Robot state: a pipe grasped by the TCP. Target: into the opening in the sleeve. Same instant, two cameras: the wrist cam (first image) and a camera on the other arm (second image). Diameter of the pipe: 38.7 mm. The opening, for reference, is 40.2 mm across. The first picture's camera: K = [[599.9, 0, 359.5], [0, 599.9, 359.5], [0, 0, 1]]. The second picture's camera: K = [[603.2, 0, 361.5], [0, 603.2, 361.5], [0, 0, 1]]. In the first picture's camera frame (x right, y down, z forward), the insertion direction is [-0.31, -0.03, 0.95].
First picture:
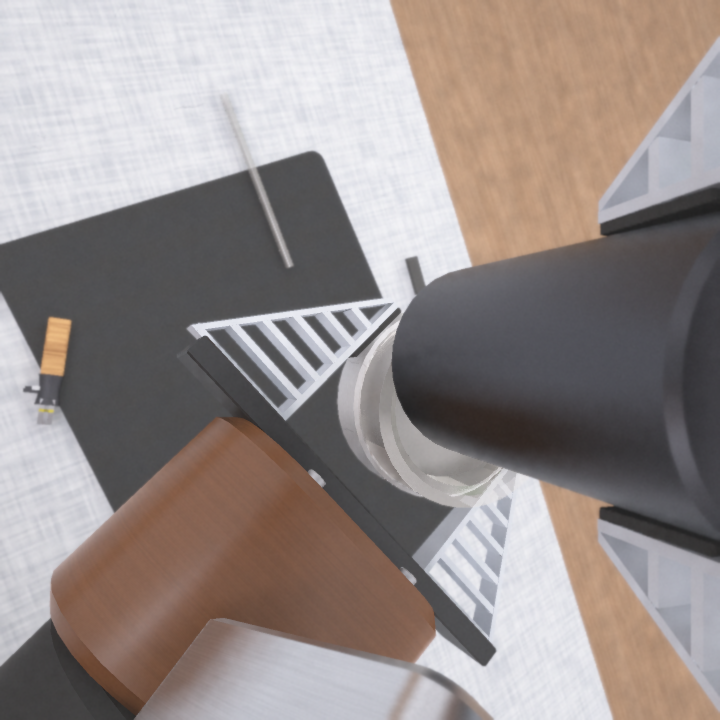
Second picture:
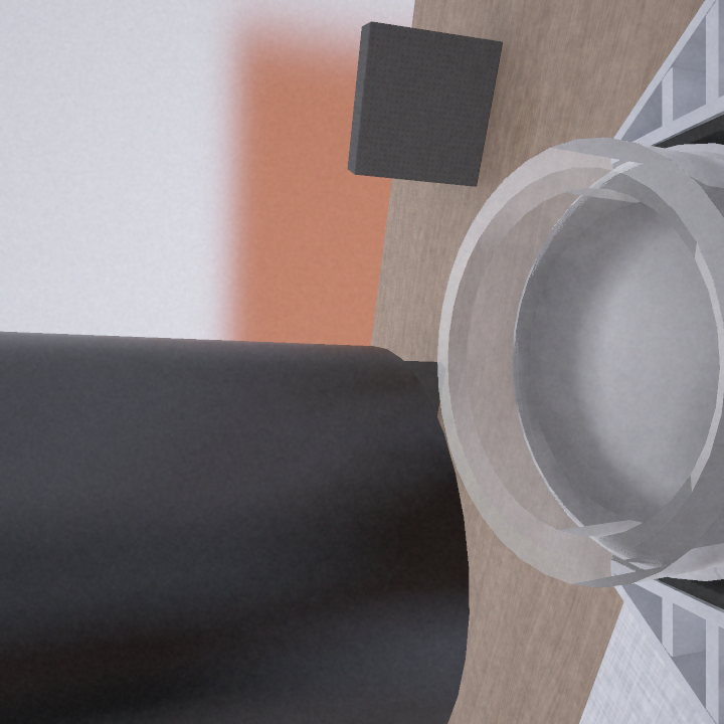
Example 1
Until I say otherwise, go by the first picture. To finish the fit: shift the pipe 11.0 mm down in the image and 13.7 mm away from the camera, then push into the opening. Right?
No. Tilt the pipe's tail end 2° toward the camera, pivoting on its leading end. Then make that move, and push it straight in.

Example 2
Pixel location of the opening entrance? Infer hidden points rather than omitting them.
[472, 409]

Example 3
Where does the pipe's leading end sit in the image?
[476, 360]

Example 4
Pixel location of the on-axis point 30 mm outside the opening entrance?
[543, 424]

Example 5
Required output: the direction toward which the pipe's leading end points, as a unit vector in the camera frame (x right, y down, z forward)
[-0.35, -0.03, 0.94]

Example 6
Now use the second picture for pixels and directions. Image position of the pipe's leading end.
[367, 536]

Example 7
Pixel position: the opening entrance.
[547, 362]

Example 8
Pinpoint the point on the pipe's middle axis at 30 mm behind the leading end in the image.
[35, 565]

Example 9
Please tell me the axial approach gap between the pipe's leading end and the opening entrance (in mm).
23.3 mm

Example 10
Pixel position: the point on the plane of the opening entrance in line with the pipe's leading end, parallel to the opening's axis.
[549, 512]

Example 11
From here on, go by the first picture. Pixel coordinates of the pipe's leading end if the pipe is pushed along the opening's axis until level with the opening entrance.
[429, 358]
